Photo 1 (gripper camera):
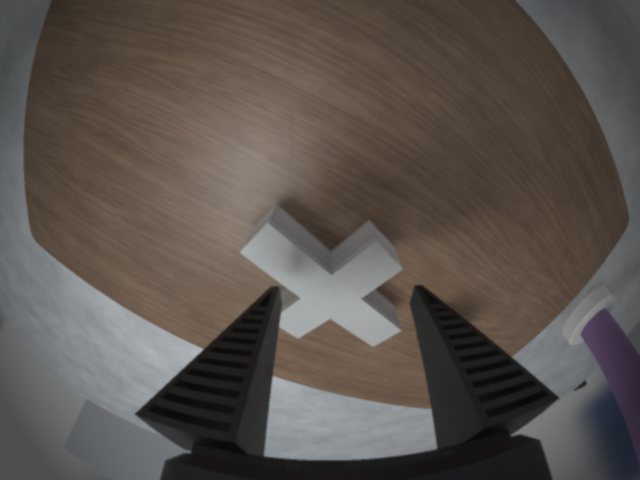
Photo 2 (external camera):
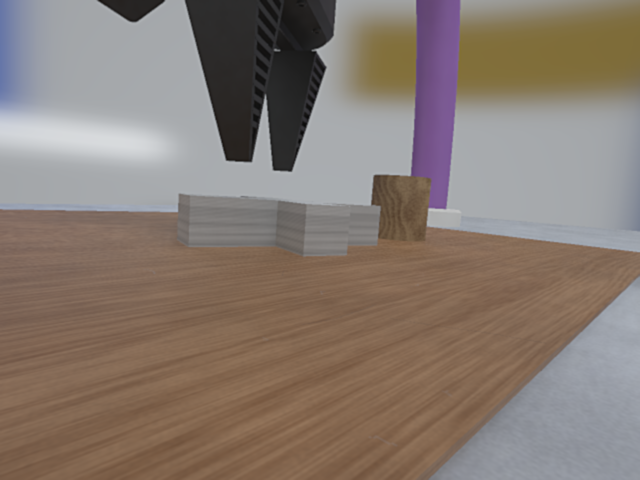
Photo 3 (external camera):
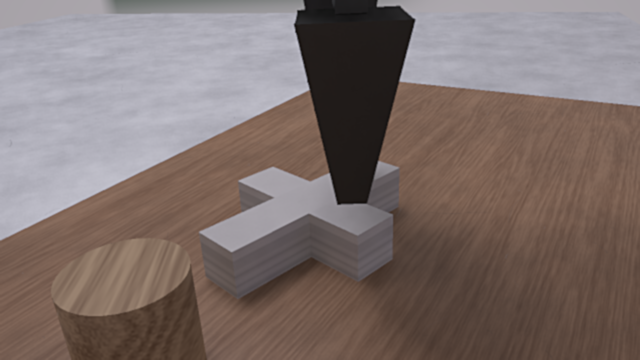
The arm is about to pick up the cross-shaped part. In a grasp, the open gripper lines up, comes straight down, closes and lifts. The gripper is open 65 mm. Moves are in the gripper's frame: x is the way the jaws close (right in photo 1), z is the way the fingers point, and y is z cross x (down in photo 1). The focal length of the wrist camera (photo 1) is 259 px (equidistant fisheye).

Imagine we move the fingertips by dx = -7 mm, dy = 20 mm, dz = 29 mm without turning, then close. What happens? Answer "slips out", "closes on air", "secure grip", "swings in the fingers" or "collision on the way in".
secure grip

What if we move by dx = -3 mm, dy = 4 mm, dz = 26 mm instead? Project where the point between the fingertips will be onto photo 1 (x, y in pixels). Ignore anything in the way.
[340, 271]

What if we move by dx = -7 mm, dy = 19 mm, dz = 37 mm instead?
[332, 278]

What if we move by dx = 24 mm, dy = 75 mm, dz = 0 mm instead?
[375, 372]

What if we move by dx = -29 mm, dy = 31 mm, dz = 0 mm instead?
[292, 335]

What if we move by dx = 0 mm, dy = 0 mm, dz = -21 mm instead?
[350, 330]

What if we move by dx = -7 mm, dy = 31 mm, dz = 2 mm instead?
[332, 332]

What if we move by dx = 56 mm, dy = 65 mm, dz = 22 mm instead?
[415, 337]
